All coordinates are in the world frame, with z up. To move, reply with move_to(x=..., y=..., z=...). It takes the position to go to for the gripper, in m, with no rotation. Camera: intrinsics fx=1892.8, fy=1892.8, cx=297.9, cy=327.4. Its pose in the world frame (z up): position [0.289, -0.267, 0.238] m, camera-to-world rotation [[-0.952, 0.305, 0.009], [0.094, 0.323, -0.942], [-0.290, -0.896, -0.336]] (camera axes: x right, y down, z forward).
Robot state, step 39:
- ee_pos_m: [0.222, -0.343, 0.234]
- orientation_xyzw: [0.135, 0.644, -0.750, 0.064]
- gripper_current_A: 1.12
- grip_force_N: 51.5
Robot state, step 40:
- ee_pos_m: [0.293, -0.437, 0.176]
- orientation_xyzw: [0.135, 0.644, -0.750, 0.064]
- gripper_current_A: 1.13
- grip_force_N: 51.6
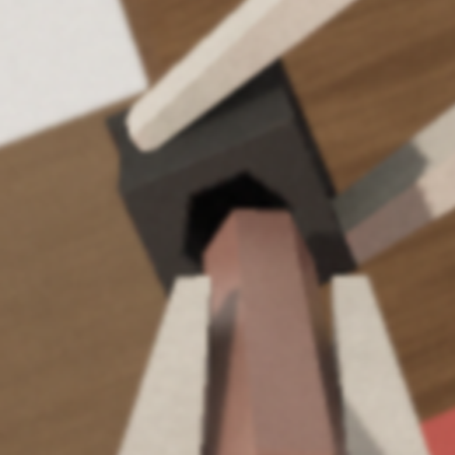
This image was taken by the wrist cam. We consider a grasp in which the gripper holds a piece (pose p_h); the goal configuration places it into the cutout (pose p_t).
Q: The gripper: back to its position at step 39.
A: move_to(x=0.222, y=-0.343, z=0.234)

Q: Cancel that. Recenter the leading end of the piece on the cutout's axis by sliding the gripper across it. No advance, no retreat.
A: move_to(x=0.294, y=-0.437, z=0.177)
